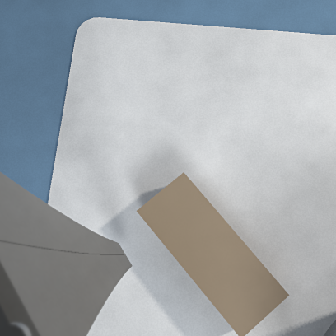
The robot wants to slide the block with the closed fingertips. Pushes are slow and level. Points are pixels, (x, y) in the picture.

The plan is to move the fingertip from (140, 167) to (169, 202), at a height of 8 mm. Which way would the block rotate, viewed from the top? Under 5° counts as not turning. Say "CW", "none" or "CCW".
none
